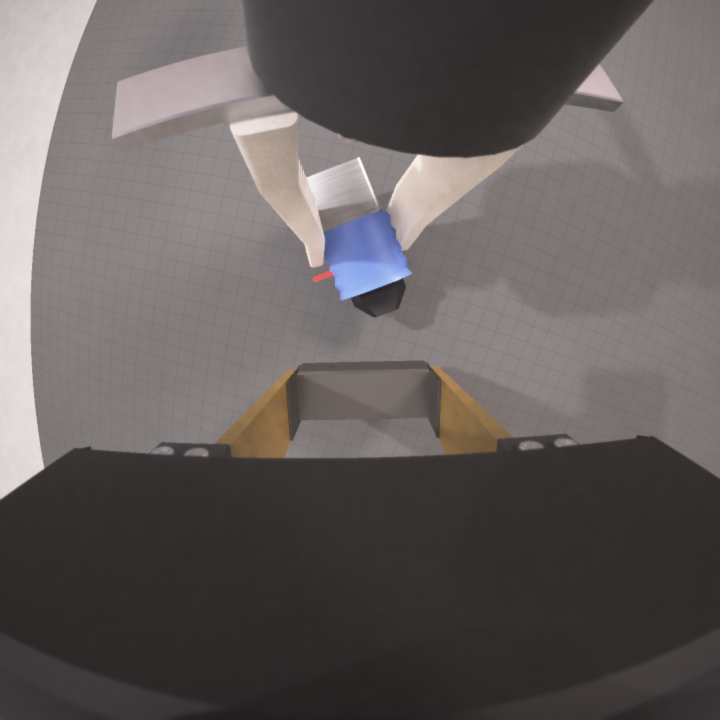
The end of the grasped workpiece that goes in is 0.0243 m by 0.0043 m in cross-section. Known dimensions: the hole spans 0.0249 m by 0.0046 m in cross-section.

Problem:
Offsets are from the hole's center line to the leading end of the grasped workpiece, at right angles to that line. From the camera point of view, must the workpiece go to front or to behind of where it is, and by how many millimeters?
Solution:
To front, 8.0 mm
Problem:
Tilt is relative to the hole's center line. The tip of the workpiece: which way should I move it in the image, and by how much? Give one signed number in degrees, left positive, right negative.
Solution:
20°
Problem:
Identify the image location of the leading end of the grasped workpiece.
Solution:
[386, 313]
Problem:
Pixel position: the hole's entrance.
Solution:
[353, 366]
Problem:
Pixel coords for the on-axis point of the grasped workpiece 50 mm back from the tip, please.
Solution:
[344, 205]
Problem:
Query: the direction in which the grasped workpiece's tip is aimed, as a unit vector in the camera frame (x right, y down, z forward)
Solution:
[0.36, 0.89, 0.29]
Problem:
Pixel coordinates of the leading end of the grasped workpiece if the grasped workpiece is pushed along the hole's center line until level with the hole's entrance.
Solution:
[386, 360]
